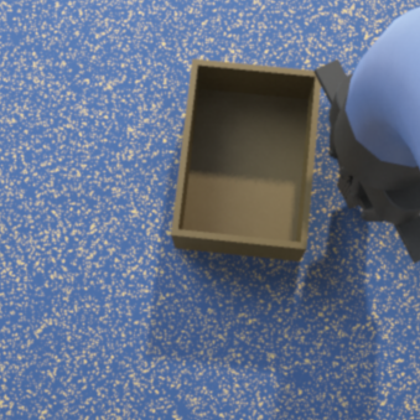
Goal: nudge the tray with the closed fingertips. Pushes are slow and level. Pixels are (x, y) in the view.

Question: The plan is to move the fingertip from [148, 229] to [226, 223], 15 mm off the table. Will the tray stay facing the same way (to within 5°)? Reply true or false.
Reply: false
